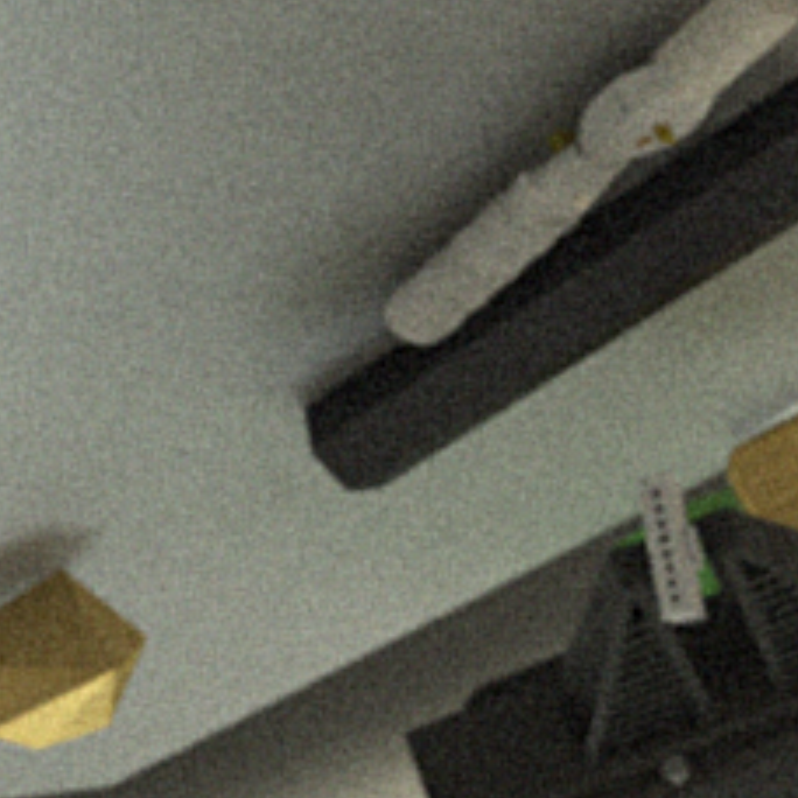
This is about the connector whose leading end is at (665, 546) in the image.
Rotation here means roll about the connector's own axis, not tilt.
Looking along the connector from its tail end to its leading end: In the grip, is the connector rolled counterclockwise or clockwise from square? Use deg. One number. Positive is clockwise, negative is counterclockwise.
-12
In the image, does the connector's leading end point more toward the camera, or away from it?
toward
